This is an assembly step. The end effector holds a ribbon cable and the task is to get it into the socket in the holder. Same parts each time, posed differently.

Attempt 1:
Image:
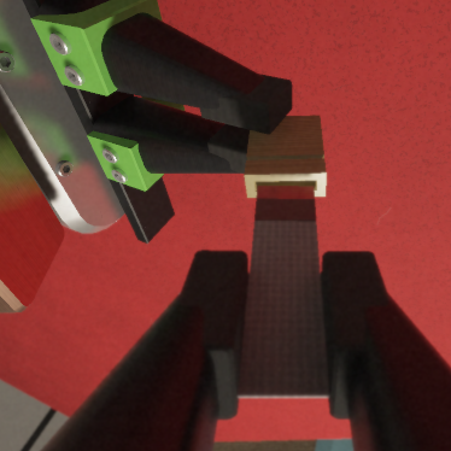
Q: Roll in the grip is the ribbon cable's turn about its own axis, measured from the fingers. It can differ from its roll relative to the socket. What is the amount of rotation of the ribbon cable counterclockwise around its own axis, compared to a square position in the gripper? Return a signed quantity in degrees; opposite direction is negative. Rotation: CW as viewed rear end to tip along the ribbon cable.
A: 0
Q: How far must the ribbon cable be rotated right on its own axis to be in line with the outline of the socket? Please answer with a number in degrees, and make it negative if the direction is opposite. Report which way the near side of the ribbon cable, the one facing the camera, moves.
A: -2
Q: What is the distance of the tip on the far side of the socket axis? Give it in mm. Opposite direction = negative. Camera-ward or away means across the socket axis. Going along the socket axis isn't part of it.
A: -2
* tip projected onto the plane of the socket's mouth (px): (285, 180)
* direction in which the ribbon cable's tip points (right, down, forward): [-0.01, -0.67, 0.74]

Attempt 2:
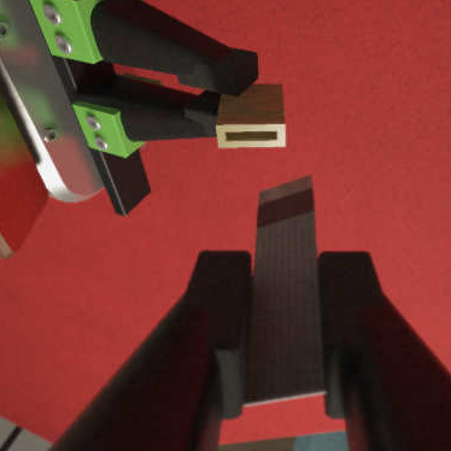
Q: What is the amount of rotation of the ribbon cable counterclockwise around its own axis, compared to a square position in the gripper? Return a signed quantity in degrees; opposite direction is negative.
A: 25
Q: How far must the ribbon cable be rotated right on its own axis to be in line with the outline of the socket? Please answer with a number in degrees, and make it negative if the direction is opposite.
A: 25
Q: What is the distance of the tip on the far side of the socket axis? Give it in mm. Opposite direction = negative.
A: -3
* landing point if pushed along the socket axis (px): (281, 126)
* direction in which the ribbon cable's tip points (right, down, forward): [-0.01, -0.70, 0.72]

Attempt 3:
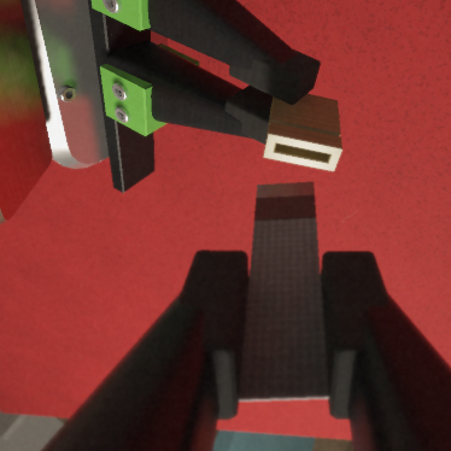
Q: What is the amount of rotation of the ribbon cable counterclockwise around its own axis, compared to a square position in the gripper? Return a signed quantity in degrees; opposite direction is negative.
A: 5
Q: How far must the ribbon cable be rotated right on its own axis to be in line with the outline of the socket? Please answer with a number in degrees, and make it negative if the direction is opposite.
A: 17
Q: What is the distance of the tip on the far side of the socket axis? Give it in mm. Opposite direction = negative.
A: -1
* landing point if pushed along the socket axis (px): (288, 148)
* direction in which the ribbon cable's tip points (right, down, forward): [-0.01, -0.70, 0.72]

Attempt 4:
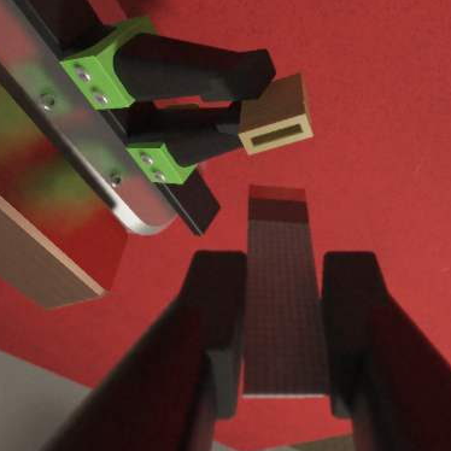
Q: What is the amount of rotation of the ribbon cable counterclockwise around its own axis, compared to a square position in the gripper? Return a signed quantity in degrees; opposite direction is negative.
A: -8
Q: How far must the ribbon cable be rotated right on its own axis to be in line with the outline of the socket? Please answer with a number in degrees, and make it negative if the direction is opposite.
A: -27
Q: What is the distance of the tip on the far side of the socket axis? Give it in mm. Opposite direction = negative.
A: 0
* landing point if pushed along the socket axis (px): (276, 135)
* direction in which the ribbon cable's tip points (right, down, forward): [-0.07, -0.66, 0.75]

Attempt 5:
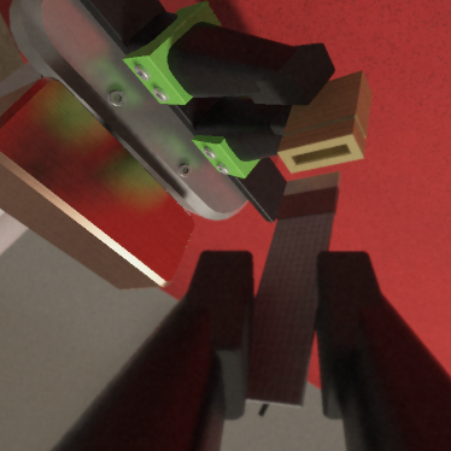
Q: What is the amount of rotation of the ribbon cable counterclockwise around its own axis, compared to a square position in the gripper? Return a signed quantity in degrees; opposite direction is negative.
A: 29
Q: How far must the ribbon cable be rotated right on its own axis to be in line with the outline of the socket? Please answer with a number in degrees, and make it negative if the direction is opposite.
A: 0
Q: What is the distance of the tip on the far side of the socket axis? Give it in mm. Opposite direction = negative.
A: 0
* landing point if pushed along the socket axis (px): (319, 155)
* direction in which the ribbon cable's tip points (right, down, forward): [0.20, -0.76, 0.62]

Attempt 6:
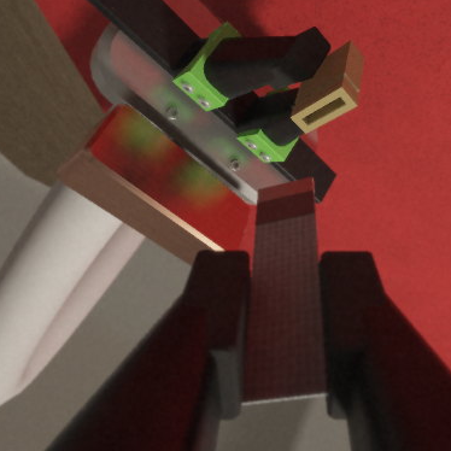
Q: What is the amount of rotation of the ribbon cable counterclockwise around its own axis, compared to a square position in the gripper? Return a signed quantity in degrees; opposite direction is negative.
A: 18
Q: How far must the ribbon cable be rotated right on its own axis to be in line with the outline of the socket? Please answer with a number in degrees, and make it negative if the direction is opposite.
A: -24
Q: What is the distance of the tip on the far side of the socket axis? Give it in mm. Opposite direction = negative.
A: -3
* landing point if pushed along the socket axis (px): (309, 98)
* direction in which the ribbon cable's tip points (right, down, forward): [-0.01, -0.70, 0.72]

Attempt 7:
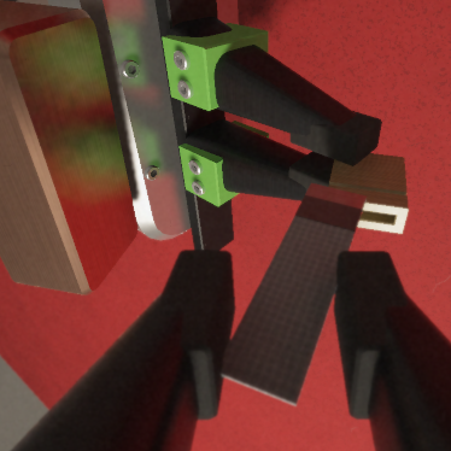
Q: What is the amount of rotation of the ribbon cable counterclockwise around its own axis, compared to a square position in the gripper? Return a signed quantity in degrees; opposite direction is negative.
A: 1
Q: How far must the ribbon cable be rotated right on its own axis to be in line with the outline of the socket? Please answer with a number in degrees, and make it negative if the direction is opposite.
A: 0
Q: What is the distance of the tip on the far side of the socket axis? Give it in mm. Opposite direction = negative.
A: -7
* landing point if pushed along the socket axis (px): (339, 187)
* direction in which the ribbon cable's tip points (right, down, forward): [0.35, -0.64, 0.69]

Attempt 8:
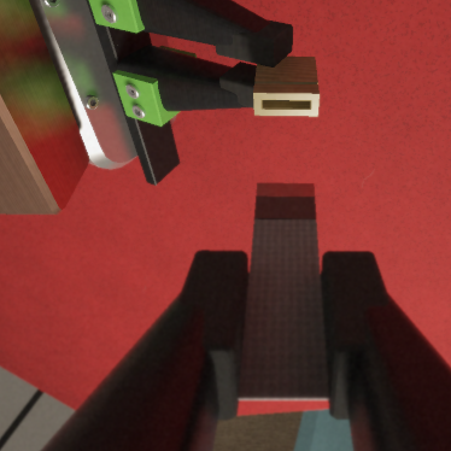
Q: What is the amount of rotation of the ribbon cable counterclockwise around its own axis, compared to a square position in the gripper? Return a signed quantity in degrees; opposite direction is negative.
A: 0
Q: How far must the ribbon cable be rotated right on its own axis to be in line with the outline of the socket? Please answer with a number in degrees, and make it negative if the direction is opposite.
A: 0
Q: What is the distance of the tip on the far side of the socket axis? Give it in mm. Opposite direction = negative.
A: 0
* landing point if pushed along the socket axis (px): (286, 104)
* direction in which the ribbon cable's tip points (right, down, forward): [-0.01, -0.70, 0.72]
